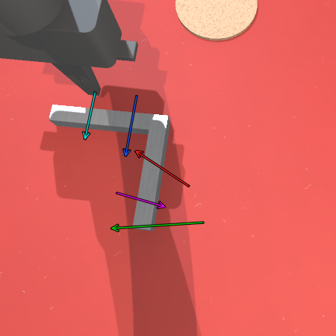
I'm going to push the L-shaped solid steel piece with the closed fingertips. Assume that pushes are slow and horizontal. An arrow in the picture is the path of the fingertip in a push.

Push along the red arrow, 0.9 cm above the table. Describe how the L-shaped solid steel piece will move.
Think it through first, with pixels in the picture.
The push goes from (188, 185) to (136, 151).
In the picture, it goes mostly left.
The center of mass is at (128, 146).
The push's line passes through the center of mass.
Pushing left, through the center of mass, slides it with almost no turn.
Answer: It slides along with almost no turn.
